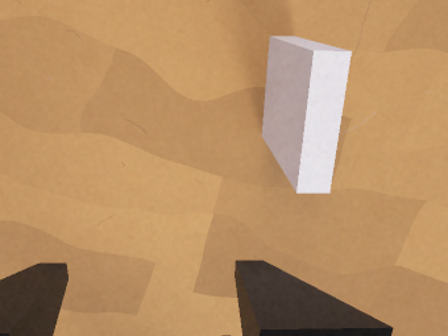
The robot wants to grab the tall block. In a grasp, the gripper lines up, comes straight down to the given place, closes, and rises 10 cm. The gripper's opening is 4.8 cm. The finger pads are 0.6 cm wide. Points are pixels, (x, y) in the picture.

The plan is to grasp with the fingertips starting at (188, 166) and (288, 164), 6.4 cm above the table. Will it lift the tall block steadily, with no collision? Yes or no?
No
